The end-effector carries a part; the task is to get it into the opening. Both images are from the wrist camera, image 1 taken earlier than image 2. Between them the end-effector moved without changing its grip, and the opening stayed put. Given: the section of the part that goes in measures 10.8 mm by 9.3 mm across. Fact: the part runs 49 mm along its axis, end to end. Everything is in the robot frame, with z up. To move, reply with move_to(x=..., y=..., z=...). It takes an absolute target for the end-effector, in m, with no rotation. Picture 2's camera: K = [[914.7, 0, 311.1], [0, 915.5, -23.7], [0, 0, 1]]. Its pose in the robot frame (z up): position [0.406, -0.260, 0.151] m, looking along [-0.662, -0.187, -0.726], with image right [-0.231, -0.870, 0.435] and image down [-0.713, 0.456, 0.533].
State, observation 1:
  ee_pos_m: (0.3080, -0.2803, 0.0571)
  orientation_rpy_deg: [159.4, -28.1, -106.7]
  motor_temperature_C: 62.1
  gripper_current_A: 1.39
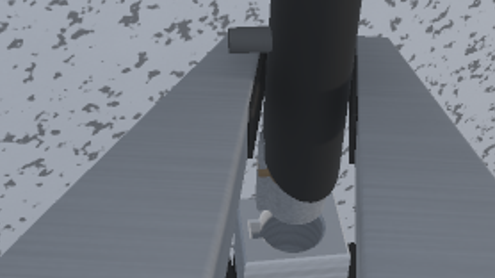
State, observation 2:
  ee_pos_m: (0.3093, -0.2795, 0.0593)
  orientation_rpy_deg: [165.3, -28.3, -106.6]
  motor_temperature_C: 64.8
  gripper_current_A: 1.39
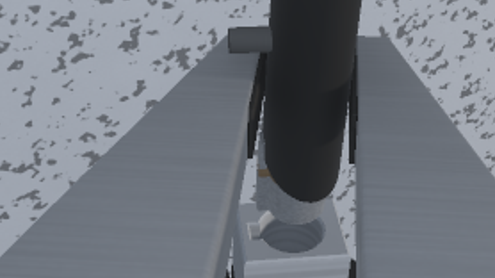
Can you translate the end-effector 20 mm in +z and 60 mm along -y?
move_to(x=0.3093, y=-0.3395, z=0.0793)
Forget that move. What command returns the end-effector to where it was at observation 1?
move_to(x=0.3080, y=-0.2803, z=0.0571)
